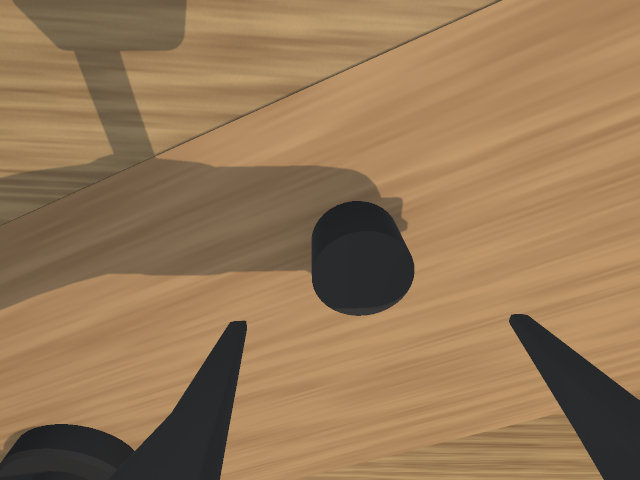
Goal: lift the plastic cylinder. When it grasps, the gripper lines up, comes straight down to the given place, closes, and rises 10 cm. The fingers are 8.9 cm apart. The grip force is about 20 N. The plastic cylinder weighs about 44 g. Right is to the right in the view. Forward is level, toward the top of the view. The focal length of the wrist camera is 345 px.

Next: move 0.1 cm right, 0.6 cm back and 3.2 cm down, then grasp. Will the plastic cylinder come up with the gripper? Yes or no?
No

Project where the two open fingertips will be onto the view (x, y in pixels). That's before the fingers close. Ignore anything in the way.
(261, 282) and (469, 278)

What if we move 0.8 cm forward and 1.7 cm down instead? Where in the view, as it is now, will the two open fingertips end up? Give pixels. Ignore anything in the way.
(252, 275) and (493, 270)
